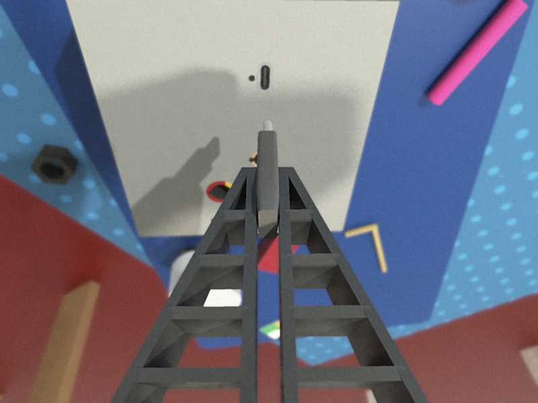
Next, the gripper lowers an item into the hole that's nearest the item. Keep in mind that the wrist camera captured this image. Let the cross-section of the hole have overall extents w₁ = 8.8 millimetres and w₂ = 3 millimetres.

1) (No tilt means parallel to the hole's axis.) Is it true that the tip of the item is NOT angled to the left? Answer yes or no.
yes
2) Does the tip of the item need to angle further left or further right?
Further left
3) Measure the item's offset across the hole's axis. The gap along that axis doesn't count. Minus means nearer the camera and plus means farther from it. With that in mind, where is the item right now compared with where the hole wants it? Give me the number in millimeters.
+2 mm
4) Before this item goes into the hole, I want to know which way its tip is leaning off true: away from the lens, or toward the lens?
Away from the lens
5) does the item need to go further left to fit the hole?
no
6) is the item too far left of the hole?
yes
